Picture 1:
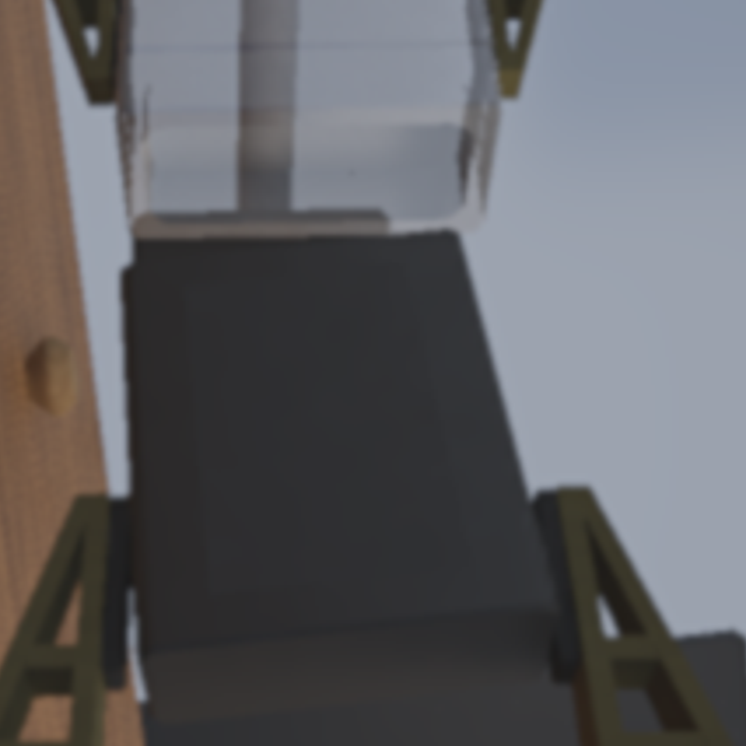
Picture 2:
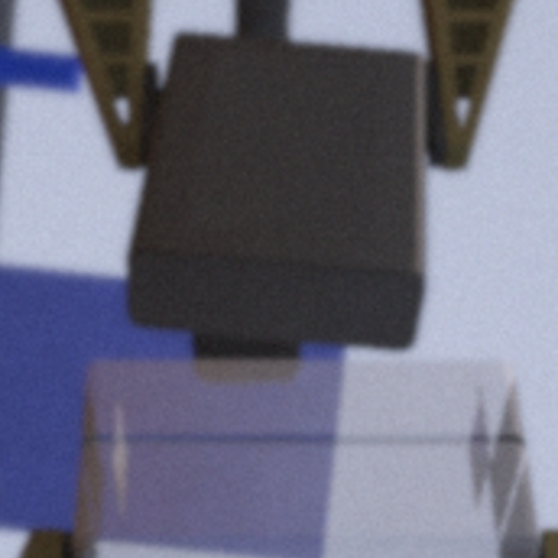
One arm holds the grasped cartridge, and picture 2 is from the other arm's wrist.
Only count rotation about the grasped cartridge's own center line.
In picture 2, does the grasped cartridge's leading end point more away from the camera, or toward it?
Toward
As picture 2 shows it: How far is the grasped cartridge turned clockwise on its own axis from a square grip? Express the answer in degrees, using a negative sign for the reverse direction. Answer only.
3
